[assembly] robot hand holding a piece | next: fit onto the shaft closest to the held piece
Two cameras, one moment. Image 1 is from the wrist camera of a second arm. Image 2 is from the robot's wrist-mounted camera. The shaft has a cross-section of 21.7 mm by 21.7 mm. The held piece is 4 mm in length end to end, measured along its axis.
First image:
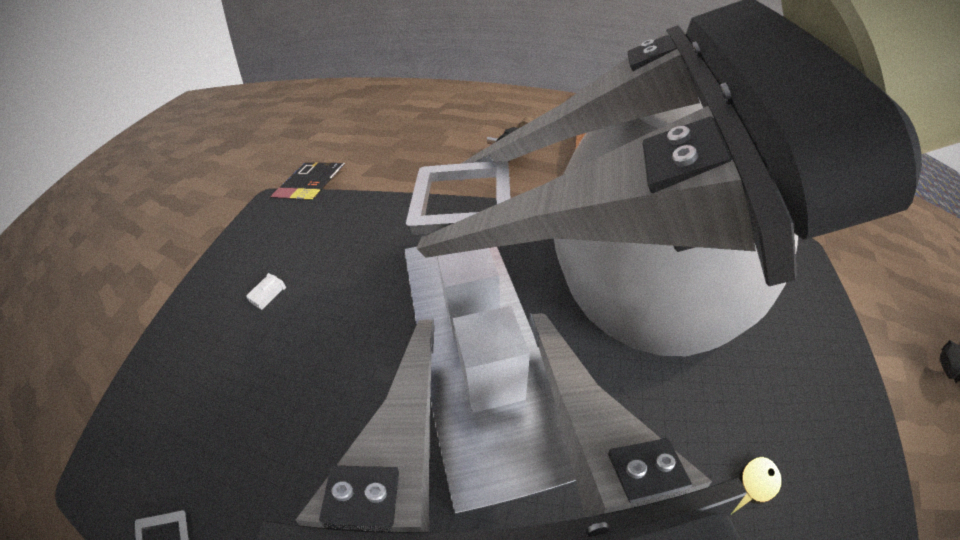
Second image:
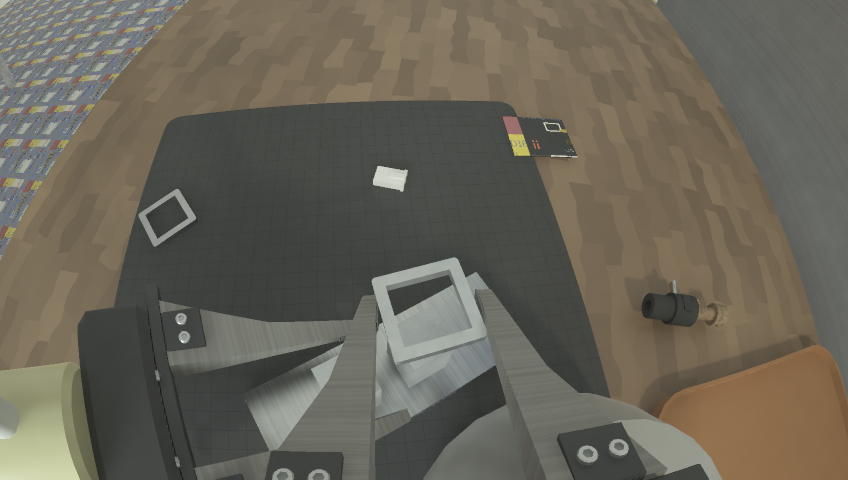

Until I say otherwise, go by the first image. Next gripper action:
Tilt the piece's top 3° right and 3° to the far side, pivoting on its bottom. Twist it 15° counterclockwise, as seen from its top. Move the piece 1 mm to the far side. Then guide it straight on.

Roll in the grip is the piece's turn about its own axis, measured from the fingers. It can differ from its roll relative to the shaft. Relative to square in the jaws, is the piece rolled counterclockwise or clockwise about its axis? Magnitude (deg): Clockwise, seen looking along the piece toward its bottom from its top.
13° counterclockwise

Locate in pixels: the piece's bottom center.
[462, 199]

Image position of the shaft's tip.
[466, 262]

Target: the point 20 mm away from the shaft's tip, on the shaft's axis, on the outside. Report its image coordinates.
[462, 223]

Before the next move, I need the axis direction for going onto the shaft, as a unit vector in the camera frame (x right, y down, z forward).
[0.05, 0.72, 0.69]

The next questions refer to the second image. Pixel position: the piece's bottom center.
[427, 311]

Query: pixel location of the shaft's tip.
[422, 337]

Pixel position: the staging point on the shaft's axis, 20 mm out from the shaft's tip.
[426, 320]

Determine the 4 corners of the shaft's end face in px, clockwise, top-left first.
[387, 328], [429, 306], [456, 345], [414, 370]

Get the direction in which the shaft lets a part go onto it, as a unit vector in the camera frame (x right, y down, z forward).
[-0.10, 0.54, 0.83]

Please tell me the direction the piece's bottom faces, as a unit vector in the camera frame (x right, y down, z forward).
[-0.03, 0.56, 0.83]

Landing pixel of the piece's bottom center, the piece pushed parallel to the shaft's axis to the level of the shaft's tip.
[420, 339]

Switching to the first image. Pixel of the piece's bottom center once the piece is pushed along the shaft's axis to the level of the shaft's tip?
[468, 264]
